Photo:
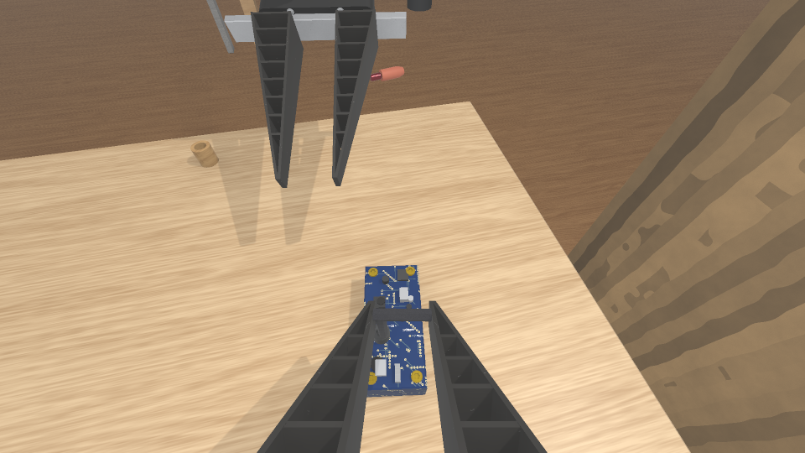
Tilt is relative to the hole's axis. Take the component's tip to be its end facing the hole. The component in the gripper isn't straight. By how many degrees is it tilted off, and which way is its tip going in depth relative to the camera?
11°, tip away from the camera

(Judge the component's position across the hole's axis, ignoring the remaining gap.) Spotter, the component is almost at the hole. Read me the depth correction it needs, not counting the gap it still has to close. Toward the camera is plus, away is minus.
-2.2 mm

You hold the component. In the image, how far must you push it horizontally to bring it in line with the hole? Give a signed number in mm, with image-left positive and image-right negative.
+1.3 mm

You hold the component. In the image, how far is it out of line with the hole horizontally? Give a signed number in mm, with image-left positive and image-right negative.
-1.3 mm

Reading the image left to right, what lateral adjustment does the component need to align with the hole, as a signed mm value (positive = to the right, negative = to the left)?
-1.3 mm
